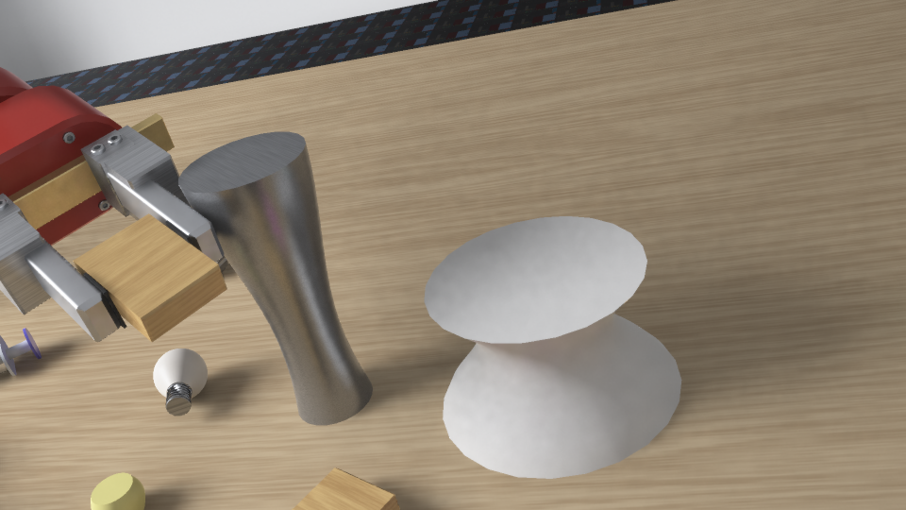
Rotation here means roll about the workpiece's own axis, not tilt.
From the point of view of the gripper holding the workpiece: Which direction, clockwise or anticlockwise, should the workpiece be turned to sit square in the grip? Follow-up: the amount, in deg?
1.8° clockwise

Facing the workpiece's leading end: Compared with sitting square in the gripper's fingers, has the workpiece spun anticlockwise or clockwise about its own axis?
clockwise
